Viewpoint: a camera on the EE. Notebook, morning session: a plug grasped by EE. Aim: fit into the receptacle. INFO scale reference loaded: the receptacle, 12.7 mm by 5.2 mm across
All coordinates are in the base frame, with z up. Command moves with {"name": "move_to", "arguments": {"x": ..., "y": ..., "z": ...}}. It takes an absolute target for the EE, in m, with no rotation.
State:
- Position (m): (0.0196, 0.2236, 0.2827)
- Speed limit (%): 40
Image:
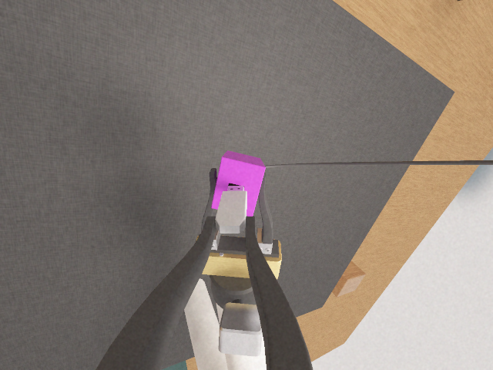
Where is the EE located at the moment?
(0.0196, 0.2236, 0.2827)
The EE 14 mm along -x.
{"name": "move_to", "arguments": {"x": 0.0056, "y": 0.2236, "z": 0.2827}}
